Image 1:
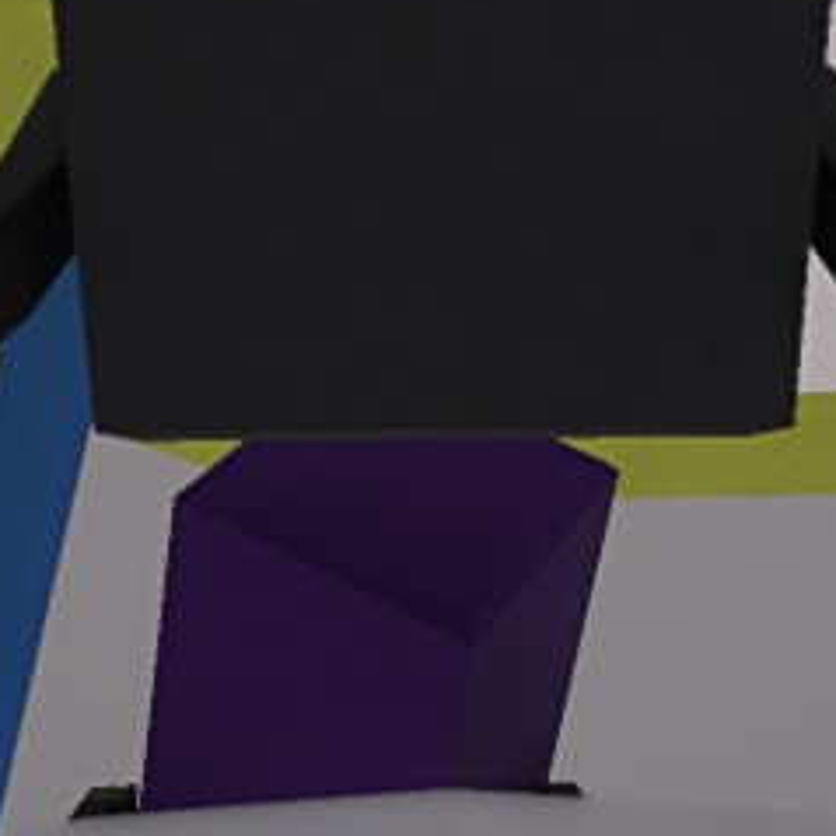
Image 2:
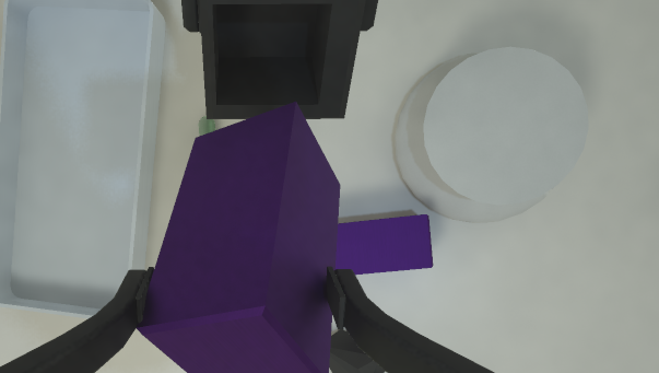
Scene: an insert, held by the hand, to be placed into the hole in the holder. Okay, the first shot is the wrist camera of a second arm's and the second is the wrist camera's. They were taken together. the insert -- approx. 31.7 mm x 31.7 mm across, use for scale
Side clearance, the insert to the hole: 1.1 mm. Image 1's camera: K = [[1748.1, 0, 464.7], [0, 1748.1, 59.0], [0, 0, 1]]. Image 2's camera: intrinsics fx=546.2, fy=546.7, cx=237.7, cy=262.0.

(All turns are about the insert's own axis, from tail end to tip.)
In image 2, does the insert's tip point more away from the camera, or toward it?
away

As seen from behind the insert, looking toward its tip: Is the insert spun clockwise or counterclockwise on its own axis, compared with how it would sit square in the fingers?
counterclockwise

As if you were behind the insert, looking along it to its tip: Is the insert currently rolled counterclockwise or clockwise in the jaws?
counterclockwise

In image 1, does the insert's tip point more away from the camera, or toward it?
toward

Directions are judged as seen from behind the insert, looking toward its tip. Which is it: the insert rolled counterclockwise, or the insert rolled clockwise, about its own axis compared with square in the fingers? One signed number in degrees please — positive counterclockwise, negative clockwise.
29
